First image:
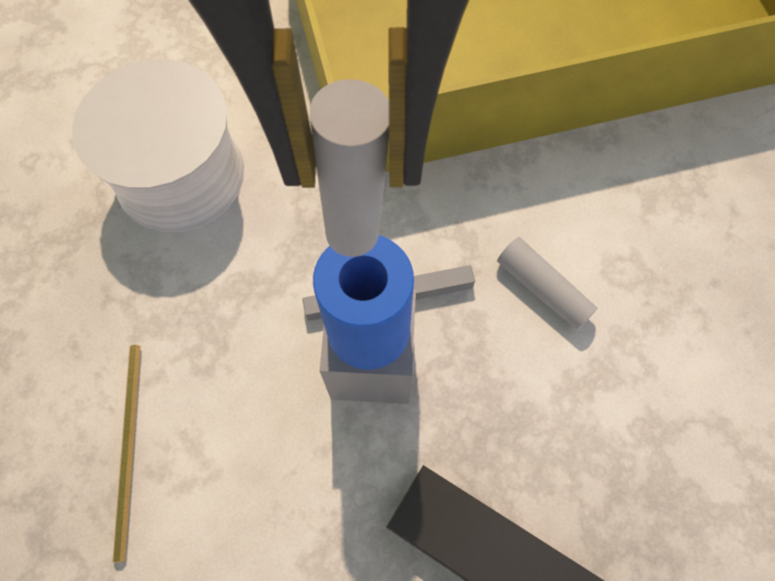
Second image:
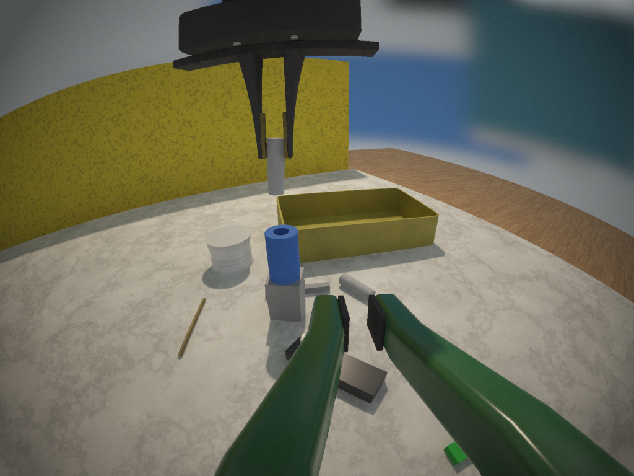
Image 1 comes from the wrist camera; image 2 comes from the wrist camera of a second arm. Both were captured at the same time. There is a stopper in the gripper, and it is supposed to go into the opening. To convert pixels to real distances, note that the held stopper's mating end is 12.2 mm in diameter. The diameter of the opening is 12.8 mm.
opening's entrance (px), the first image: (363, 277)
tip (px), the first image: (352, 233)
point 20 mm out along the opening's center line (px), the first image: (359, 244)
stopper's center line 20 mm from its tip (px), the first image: (351, 181)
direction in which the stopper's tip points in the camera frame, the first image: [-0.04, 0.40, 0.91]
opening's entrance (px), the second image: (281, 231)
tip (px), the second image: (276, 193)
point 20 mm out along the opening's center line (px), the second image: (279, 207)
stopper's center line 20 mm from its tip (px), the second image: (275, 166)
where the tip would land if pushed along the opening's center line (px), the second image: (279, 233)
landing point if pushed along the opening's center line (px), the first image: (359, 289)
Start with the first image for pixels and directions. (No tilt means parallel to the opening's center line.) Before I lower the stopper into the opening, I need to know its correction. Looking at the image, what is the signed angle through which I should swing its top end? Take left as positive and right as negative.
3°
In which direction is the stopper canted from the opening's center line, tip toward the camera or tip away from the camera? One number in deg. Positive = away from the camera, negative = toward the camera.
-2
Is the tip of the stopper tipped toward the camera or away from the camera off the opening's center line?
toward
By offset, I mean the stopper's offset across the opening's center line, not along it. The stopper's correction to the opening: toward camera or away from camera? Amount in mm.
Away from camera, 3.1 mm.
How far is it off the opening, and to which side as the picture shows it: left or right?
1.4 mm to the left
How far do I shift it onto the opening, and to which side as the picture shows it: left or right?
1.4 mm to the right
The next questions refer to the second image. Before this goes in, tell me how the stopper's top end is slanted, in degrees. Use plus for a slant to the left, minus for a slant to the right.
-3°
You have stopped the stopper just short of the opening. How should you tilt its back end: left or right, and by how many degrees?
Left, 3°
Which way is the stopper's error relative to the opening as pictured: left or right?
Left
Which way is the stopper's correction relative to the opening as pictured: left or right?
Right
